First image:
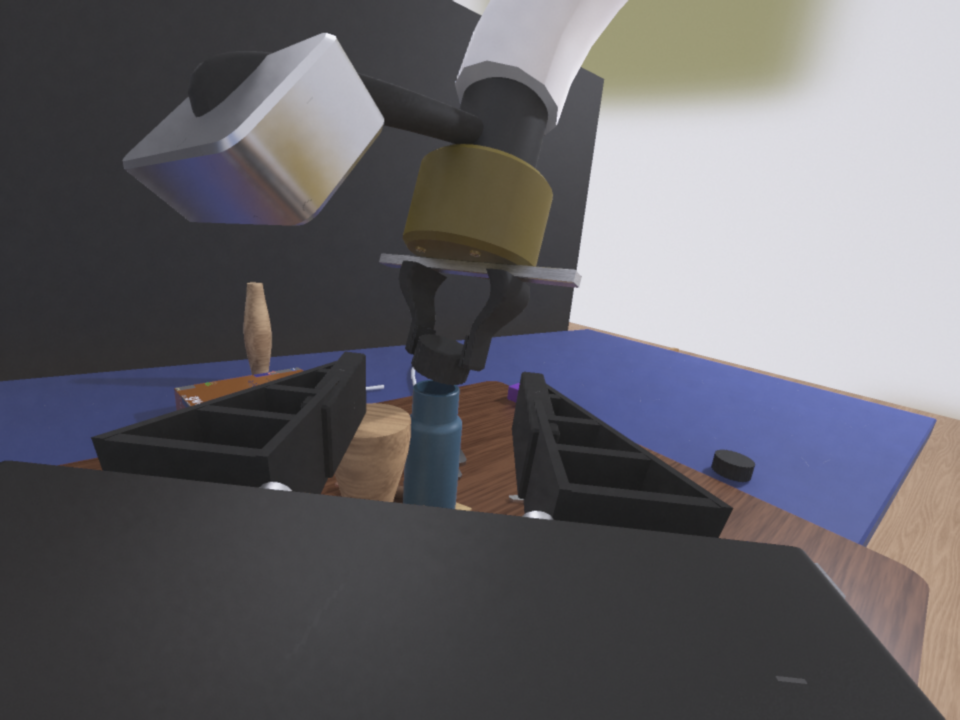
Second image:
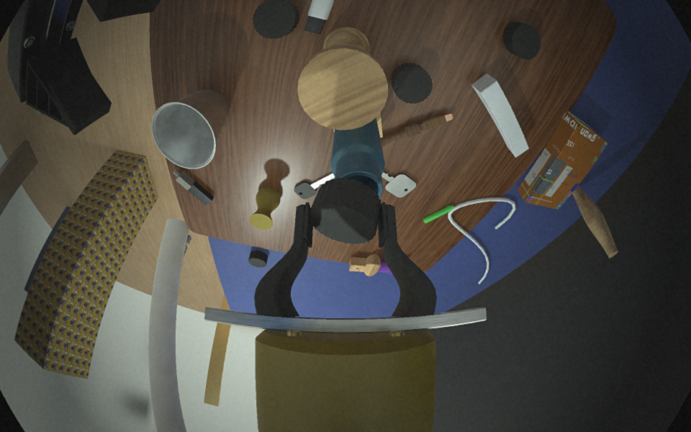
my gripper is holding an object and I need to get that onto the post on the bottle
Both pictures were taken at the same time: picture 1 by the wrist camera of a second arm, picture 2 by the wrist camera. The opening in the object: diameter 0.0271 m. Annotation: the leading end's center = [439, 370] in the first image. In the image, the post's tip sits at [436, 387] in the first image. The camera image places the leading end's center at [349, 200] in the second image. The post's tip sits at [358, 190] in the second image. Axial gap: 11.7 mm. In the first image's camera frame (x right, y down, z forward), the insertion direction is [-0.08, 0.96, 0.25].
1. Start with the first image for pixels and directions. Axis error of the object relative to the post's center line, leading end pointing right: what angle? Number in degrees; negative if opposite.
-15
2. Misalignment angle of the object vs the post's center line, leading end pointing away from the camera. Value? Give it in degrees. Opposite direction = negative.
4
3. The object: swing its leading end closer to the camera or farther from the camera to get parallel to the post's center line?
Closer
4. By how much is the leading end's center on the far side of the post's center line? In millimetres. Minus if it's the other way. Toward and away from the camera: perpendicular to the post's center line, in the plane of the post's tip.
-6
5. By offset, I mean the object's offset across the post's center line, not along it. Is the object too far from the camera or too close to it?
Too close to the camera, by 6 mm.
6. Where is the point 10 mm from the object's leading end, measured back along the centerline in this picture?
[444, 354]
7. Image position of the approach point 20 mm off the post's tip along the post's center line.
[438, 352]
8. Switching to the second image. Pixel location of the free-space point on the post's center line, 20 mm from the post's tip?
[359, 220]
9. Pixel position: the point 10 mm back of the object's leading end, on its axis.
[344, 218]
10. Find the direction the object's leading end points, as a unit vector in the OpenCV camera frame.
[0.26, -0.80, 0.54]
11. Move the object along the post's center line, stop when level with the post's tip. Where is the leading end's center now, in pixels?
[349, 184]
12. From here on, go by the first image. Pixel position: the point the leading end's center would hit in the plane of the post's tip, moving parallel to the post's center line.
[437, 391]
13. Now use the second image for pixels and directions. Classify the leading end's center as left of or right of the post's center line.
Left
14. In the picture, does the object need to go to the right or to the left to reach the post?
It needs to go to the right.
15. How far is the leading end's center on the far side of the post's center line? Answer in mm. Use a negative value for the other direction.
-5
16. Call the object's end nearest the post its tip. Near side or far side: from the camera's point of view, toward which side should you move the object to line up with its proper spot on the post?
Far side
